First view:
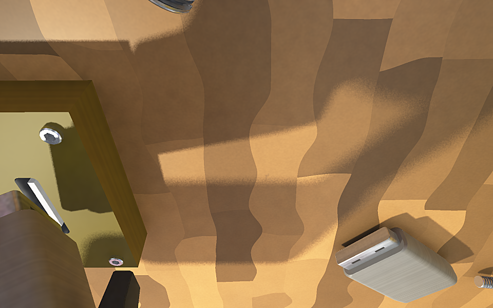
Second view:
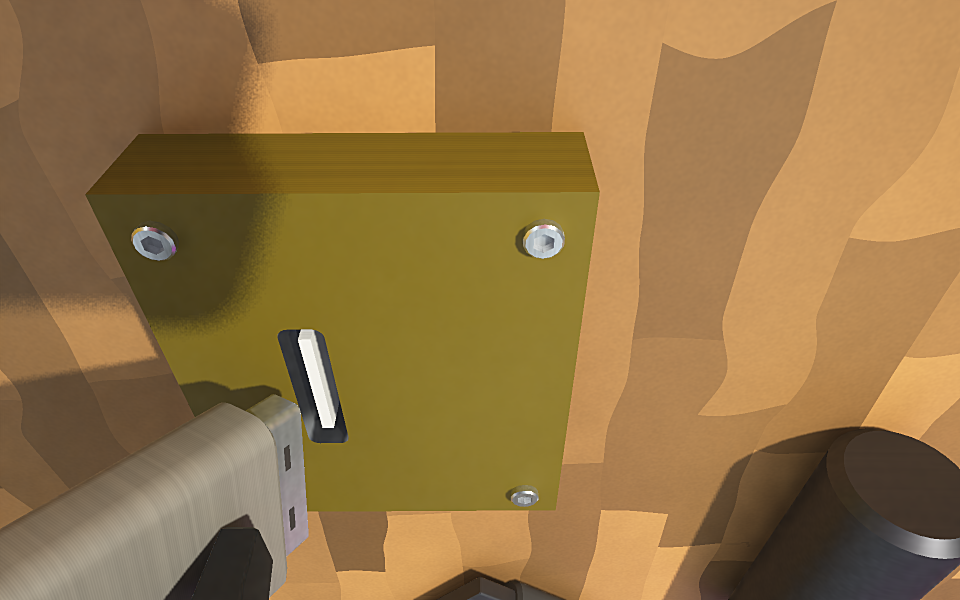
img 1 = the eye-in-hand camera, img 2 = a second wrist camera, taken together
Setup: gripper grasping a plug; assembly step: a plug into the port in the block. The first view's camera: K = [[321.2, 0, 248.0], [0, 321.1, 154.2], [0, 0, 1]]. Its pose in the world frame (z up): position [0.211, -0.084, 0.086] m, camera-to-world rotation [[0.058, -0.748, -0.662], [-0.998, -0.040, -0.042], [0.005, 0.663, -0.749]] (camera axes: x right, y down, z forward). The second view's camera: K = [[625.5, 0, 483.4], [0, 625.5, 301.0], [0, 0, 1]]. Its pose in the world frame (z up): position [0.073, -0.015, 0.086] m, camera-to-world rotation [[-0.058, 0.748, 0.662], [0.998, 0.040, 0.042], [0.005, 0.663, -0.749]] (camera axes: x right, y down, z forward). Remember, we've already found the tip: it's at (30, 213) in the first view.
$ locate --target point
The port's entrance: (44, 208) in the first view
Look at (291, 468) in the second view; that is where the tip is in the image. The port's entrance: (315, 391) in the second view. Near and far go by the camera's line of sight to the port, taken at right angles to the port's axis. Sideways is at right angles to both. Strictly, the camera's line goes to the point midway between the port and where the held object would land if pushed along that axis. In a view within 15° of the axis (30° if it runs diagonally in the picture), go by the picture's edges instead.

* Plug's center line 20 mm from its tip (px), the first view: (49, 293)
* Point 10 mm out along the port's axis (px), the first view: (25, 240)
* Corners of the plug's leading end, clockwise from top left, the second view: (270, 390), (301, 404), (310, 539), (282, 524)
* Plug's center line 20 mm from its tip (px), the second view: (155, 571)
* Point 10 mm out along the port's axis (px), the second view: (300, 454)
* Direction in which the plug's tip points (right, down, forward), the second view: [0.49, -0.34, 0.80]
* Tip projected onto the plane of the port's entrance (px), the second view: (303, 423)
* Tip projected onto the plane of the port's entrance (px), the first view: (44, 190)

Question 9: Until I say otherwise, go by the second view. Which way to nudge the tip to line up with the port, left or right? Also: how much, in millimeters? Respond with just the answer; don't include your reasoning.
Right, 0.6 mm

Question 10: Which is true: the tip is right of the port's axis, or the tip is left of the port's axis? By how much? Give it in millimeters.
Left, 0.6 mm

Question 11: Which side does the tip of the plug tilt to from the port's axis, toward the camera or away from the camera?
Away

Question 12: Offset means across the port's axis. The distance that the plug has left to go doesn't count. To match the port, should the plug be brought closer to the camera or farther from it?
Closer

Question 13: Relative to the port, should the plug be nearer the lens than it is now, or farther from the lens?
Nearer

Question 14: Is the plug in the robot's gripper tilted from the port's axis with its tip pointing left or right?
Right

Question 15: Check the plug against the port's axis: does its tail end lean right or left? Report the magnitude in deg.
Left, 33.6 degrees

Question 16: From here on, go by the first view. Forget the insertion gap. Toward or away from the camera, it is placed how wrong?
Too much toward the camera
